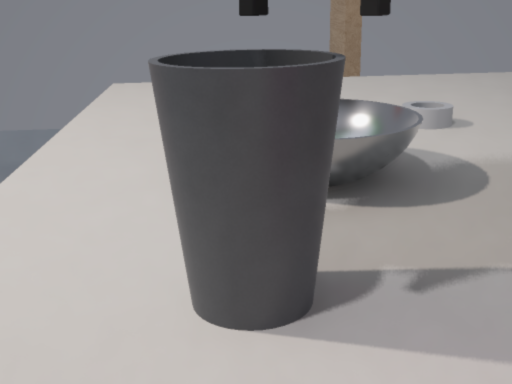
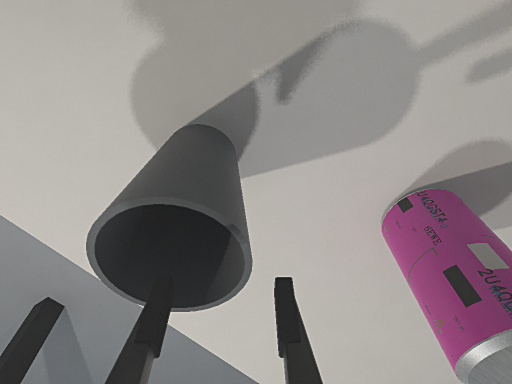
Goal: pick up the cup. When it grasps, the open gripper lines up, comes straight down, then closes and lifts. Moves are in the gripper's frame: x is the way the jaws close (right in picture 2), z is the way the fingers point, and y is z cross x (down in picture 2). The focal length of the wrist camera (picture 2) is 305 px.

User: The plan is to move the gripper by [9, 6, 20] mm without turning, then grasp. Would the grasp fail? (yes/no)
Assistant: no

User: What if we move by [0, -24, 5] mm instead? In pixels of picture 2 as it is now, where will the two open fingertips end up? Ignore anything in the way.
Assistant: [168, 233] and [276, 233]

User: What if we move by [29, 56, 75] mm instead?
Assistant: [247, 250] and [304, 250]

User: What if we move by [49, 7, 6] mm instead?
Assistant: [291, 284] and [383, 284]
